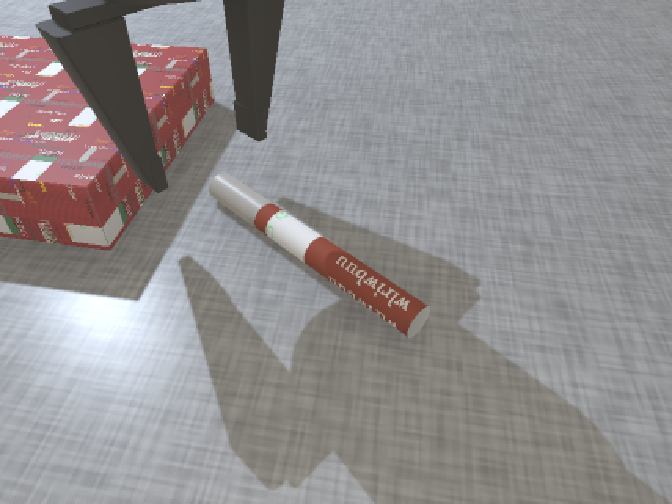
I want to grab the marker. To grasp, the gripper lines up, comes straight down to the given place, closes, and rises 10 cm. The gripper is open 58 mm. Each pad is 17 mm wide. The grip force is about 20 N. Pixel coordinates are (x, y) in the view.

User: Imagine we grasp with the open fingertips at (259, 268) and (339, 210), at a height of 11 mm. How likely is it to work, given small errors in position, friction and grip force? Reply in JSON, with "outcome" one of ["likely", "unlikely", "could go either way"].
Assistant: {"outcome": "could go either way"}
